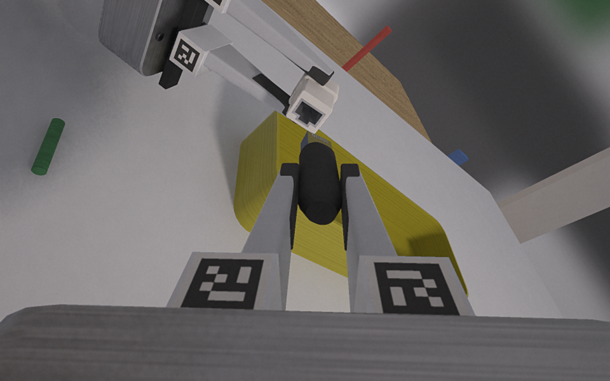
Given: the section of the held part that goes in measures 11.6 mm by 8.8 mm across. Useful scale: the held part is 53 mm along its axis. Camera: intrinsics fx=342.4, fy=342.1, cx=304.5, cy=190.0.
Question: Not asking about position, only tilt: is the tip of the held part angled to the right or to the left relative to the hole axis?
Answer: left

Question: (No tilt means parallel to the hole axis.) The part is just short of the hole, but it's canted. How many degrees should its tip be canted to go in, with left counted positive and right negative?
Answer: -7°

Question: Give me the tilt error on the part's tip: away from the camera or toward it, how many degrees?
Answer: Away from the camera, 9°

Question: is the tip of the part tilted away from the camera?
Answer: yes
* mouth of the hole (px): (308, 113)
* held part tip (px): (315, 142)
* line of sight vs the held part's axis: 24°
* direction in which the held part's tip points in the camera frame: [-0.01, -0.53, 0.85]
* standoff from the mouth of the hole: 25.8 mm
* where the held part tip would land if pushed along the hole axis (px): (321, 115)
